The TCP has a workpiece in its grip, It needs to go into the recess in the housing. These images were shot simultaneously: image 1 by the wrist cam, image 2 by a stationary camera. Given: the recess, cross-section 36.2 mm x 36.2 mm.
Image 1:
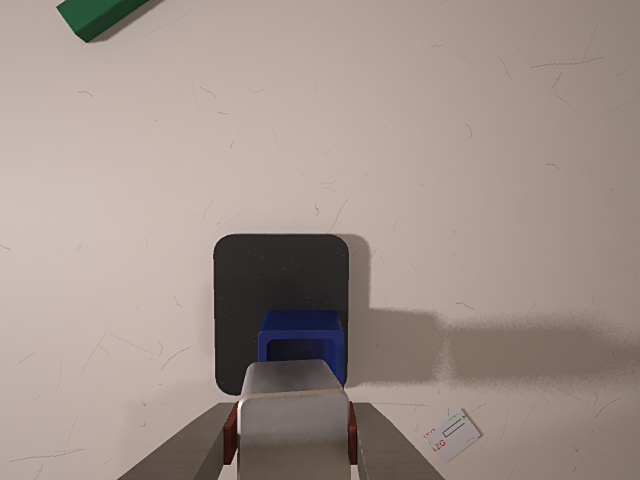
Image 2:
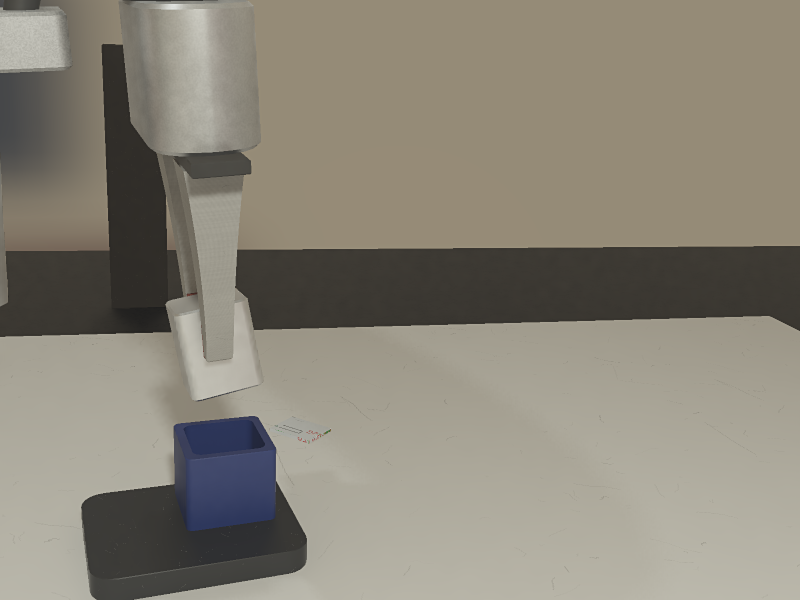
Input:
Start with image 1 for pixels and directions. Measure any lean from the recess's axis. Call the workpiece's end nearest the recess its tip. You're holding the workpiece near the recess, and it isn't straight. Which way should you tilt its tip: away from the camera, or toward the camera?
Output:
toward
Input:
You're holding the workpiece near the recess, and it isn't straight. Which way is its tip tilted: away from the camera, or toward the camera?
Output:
away
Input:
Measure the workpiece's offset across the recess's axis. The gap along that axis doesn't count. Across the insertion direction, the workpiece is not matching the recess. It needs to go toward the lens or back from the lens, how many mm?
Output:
Back from the lens, 1.0 mm.
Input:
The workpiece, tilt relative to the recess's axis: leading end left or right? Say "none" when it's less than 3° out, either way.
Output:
left
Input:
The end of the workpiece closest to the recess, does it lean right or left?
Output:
It leans left.
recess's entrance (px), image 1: (301,372)
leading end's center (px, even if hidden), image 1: (288,402)
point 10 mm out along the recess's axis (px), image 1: (301,381)
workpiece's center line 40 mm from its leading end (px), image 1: (294,446)
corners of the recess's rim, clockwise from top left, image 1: (266,339), (336,338), (335,405), (266,406)
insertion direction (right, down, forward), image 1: [-0.05, -0.07, 1.00]
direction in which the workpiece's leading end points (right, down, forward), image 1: [-0.14, 0.10, 0.98]
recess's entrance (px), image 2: (223,436)
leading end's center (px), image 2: (223,383)
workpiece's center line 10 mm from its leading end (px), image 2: (219,364)
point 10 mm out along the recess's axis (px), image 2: (223,418)
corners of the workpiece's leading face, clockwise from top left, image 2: (184,383), (249,366), (263,384), (195,402)
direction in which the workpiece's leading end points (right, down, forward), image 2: [0.15, 0.96, 0.25]
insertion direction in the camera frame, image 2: [-0.05, 0.96, 0.28]
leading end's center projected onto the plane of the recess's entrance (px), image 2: (223,441)
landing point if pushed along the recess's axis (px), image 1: (290,370)
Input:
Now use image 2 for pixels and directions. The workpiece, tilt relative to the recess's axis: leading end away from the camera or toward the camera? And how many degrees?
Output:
toward, 3.4°
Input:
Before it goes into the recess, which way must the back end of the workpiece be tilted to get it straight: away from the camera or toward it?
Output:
The back end must be tilted 3.4° toward the camera.
